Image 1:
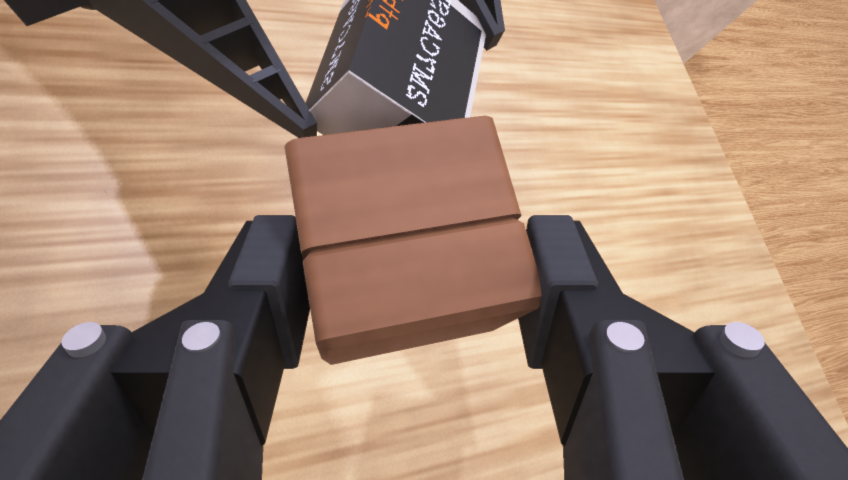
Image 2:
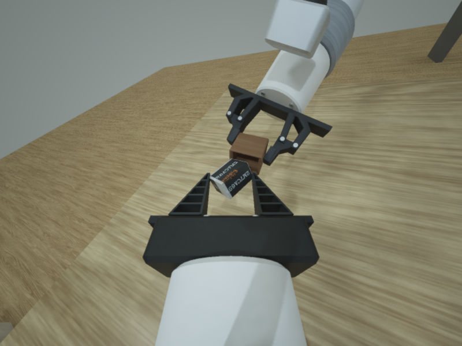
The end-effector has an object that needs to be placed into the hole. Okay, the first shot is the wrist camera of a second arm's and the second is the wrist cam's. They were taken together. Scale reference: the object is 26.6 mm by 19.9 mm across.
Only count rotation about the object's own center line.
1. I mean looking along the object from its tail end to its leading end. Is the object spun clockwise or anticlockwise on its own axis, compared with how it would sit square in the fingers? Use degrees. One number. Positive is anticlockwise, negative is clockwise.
35
